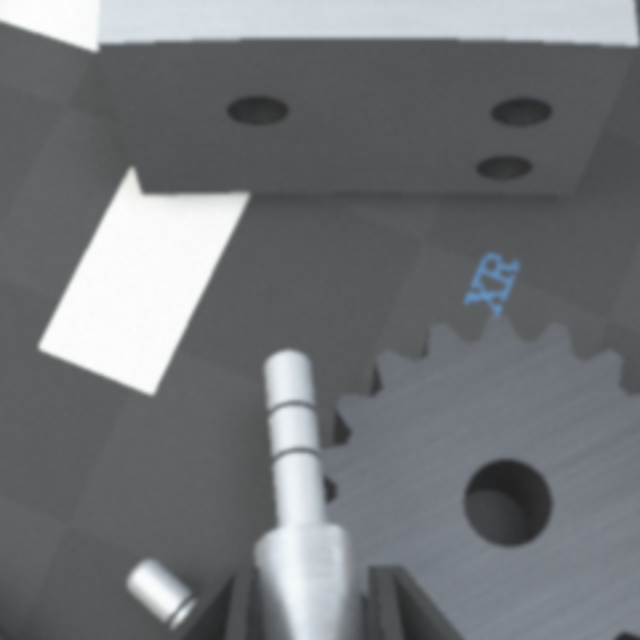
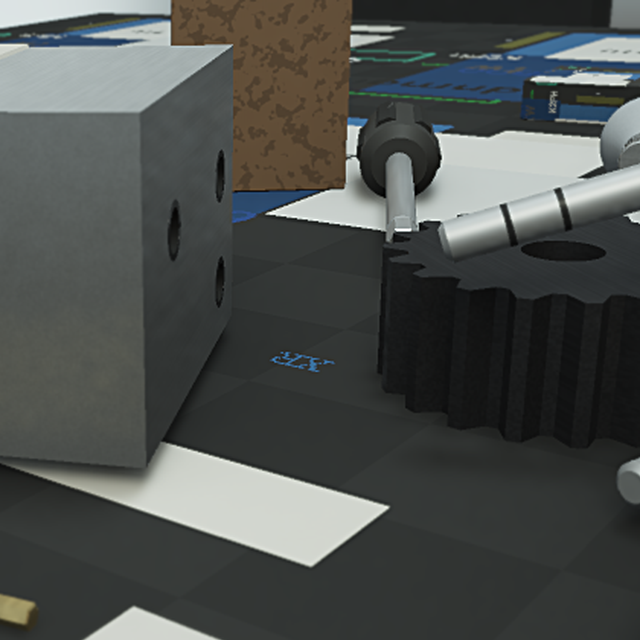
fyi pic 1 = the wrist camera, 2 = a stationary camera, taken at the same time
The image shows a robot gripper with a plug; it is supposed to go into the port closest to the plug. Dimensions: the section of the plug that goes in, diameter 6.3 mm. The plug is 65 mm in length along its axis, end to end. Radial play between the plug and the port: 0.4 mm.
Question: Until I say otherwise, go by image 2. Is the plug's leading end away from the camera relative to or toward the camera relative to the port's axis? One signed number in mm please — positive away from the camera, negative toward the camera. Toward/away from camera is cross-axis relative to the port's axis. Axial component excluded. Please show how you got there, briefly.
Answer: Image 2: tip at (442, 244), port at (174, 230)
Image 1: tip at (287, 360), port at (257, 110)
Let g be the gap along the axis, d the offset away from image 2's camera, and s the offset downward in image 2
s ≈ 0.7 mm
In image 2 it looks 39.1 mm out along the axis: 0.98 g + 0.2 d = 39.1
In image 1 it looks 4.3 mm across the axis (right is positive): 0.98 d - 0.21 s = 4.3
Solving: g = 39.0 mm, d = 4.5 mm
Final answer: +4.5

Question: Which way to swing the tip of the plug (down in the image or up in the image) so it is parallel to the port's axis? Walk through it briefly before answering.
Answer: Tip at (442, 244)
20 mm back along its center line: (584, 203)
If it were straight, that would be at (588, 248)
The difference has a component of 45.5 px up in the image
At about 7.1 px/mm, that's 45.5 / 7.1 = 6.4 mm
Its tail end leans asin(6.4 / 20) = 19° that way, so its tip points down in the image
Final answer: Up

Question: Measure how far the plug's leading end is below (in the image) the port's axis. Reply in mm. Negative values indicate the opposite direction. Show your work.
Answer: Tip at (442, 244), port at (174, 230)
Gap along the axis ≈ 39.0 mm
Pushed straight in, it lands at (180, 235)
Its miss has a component of 4.6 px down in the image
Scale that way ≈ 6.54 px/mm
Offset = 4.6 / 6.54 = 0.7 mm
Final answer: +0.7

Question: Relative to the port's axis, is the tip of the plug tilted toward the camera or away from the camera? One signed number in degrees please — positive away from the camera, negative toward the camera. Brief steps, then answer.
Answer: If it were straight, the plug would be seen about 89° from end-on
It's seen about 89° from end-on
Its tail end leans 89 - 89 = 0°
Final answer: 0
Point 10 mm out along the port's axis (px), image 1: (257, 169)
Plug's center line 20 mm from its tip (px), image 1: (298, 481)
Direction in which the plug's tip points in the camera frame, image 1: [-0.09, -0.90, 0.42]
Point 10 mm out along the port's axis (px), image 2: (239, 232)
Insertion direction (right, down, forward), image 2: [-0.95, -0.06, 0.30]
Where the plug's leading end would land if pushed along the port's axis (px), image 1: (286, 115)

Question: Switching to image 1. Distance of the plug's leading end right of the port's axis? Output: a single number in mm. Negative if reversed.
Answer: +4.3
